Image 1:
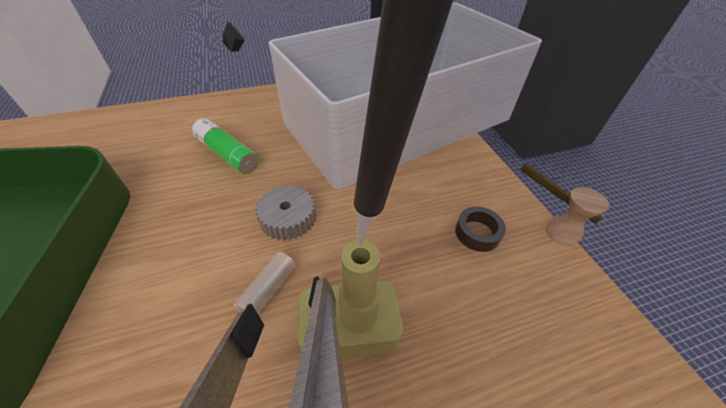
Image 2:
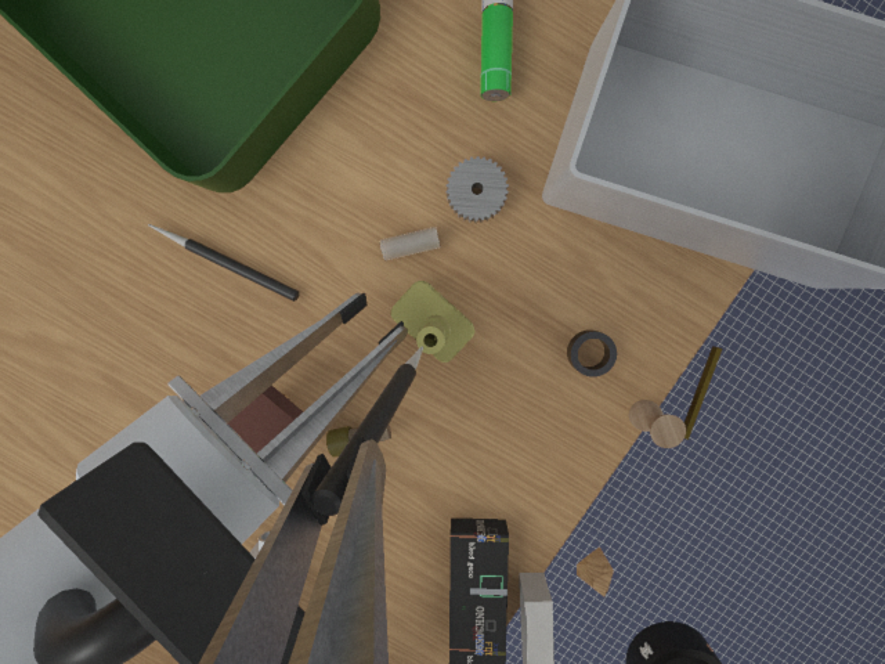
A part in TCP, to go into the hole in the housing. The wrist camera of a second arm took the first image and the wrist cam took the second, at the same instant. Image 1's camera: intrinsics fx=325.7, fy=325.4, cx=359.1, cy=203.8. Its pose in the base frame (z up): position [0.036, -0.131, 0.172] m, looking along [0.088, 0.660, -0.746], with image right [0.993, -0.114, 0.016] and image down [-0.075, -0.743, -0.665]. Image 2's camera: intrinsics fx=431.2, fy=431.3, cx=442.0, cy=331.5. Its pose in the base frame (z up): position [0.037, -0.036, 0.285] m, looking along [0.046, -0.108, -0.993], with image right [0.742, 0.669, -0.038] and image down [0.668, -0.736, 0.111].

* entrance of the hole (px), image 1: (360, 255)
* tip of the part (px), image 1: (359, 244)
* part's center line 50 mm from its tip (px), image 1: (381, 151)
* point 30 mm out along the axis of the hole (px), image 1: (362, 200)
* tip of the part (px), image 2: (422, 347)
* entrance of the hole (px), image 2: (430, 340)
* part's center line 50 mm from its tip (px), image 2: (392, 395)
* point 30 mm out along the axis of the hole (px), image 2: (425, 349)
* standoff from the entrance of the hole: 12.4 mm
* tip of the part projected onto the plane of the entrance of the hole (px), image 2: (424, 343)
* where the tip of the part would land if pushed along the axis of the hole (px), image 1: (358, 263)
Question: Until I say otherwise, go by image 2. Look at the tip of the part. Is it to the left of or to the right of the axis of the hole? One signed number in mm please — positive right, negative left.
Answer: -3.0
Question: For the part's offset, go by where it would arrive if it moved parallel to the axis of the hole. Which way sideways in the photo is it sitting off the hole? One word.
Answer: left
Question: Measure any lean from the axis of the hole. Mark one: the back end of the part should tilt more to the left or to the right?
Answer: right
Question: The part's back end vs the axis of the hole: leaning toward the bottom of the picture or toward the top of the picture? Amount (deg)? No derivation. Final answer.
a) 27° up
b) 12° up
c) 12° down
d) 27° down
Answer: c
